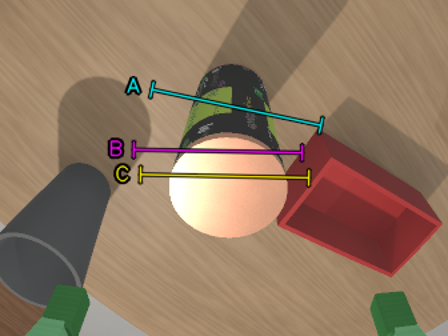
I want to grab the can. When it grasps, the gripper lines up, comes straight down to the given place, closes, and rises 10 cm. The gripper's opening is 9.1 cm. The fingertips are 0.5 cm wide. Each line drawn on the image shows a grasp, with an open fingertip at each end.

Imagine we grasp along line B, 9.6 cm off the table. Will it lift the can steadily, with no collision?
Yes.
